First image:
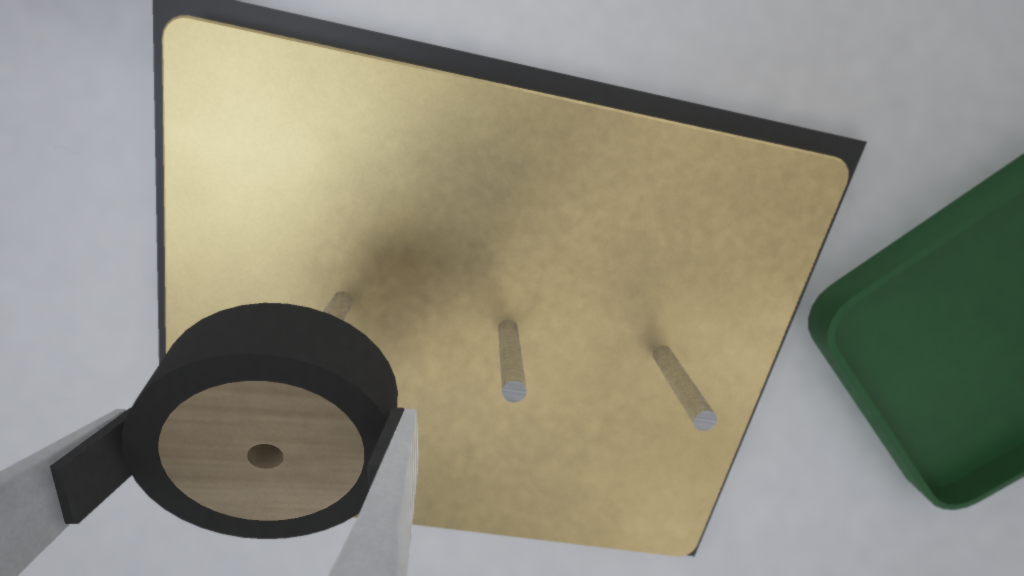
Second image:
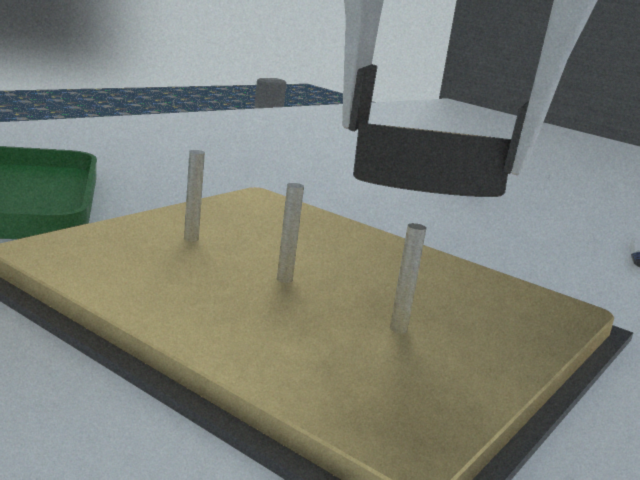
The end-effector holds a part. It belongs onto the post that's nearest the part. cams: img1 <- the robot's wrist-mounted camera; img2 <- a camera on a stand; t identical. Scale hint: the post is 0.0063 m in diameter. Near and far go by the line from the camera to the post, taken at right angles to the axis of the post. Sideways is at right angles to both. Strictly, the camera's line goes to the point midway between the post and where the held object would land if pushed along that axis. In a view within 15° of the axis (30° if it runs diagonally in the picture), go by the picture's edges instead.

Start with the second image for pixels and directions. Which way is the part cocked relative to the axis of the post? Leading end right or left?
right
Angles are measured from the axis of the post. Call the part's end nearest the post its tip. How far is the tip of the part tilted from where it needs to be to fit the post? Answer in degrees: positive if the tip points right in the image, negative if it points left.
+3°
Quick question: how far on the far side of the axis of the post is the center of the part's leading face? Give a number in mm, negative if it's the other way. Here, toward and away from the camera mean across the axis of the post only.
+1.2
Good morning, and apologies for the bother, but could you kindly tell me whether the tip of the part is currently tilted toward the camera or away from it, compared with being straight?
Toward
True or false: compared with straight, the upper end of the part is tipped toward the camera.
False
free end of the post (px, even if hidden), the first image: (305, 359)
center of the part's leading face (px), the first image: (284, 395)
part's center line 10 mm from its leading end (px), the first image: (274, 428)
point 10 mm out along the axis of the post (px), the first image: (292, 381)
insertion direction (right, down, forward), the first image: [-0.05, -0.36, 0.93]
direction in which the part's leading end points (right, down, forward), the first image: [-0.14, -0.49, 0.86]
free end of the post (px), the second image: (417, 226)
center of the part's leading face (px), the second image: (427, 185)
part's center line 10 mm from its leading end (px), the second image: (431, 154)
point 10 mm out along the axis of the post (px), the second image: (422, 197)
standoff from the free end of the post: 13.8 mm
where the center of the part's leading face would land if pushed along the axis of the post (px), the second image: (420, 225)
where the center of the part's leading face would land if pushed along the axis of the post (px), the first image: (303, 365)
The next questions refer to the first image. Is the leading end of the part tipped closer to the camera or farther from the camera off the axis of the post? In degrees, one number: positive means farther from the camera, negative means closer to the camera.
-5
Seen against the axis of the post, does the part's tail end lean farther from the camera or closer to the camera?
farther
